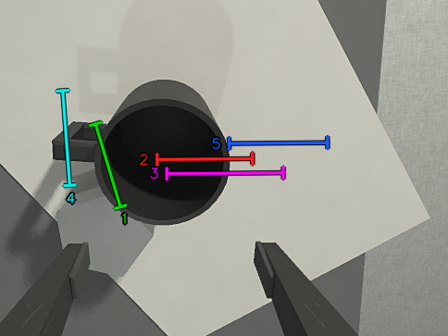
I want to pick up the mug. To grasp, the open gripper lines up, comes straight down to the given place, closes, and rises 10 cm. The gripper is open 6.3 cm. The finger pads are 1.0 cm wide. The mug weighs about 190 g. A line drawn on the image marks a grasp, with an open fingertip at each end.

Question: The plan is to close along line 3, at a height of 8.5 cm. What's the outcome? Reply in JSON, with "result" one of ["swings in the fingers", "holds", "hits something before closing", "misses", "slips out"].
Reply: {"result": "misses"}
